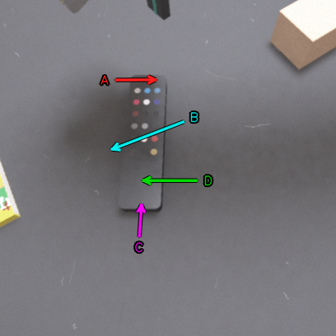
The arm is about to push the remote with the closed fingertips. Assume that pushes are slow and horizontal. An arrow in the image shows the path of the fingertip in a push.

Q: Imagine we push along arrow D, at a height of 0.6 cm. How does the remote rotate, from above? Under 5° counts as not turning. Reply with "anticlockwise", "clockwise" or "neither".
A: clockwise
